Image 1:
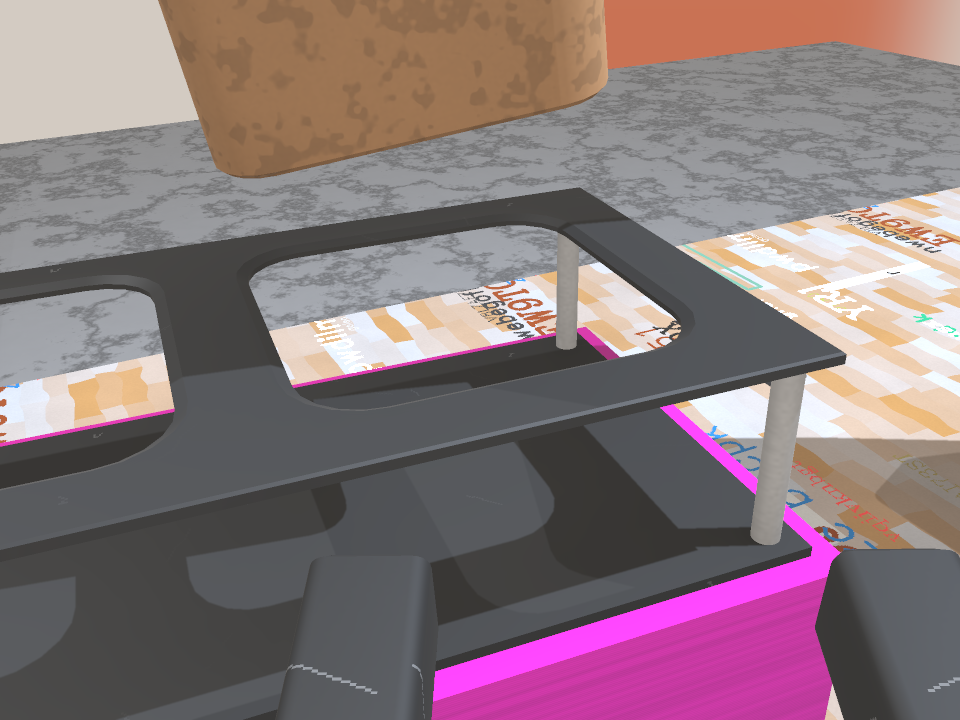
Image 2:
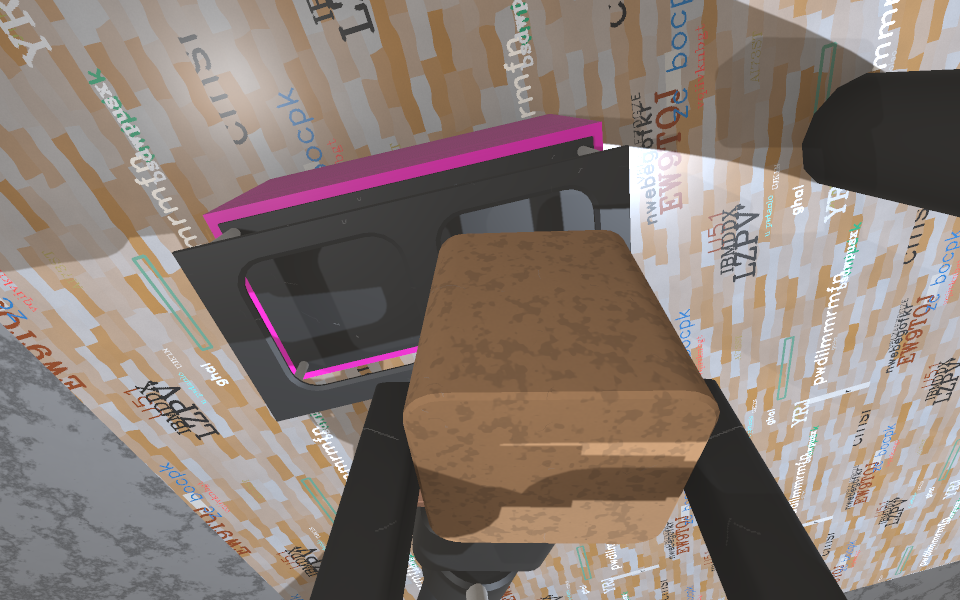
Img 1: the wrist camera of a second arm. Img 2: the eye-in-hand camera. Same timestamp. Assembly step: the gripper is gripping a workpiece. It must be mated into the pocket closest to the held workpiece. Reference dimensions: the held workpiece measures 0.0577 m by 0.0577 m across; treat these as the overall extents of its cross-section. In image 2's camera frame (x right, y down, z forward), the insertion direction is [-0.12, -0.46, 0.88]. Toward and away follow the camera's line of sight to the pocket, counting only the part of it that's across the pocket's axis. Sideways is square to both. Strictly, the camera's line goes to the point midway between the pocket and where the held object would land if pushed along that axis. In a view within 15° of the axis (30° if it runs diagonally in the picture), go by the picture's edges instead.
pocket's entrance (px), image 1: (450, 290)
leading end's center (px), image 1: (392, 73)
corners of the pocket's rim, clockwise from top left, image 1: (238, 257), (542, 210), (711, 332), (307, 417)
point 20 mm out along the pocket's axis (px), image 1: (445, 180)
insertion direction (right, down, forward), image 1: [0.03, 0.88, 0.47]
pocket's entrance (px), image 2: (525, 275)
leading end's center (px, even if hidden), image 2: (529, 307)
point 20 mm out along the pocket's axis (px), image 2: (537, 296)
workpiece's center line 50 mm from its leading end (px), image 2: (544, 433)
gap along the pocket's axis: 36.9 mm
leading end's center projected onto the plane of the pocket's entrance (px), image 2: (509, 265)
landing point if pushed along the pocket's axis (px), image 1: (406, 284)

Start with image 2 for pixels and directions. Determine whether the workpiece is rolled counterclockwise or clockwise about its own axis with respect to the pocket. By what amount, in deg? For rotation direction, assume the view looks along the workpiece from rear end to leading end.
clockwise, 9 deg

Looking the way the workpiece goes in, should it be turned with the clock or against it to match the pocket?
Against it

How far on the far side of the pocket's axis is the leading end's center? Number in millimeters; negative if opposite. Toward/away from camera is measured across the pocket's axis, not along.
-7.6

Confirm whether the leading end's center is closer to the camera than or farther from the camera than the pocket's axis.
closer

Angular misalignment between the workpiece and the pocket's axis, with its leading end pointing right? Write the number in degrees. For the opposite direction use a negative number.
11

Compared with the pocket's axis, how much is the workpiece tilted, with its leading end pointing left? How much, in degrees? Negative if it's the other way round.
-11

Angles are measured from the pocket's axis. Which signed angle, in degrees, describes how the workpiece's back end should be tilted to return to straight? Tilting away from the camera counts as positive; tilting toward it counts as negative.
-4°

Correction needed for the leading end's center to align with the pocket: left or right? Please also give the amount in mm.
right, 4.3 mm

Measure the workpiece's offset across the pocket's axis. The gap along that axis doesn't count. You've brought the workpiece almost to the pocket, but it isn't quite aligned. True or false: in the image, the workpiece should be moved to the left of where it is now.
False

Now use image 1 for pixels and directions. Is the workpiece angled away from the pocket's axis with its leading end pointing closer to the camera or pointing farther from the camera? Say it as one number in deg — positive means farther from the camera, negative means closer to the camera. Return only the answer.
10

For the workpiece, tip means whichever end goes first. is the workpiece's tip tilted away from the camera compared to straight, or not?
yes

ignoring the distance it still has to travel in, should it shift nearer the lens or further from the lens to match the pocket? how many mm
nearer the lens, 4.1 mm

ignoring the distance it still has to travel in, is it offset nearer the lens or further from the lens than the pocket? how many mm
further from the lens, 4.1 mm
